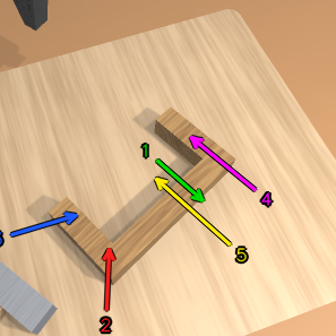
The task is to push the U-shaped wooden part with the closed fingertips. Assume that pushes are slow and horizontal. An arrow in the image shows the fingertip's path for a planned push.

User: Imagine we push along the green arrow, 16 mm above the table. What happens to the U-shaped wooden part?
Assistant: It slides, and turns clockwise by about 20° (seen from above).
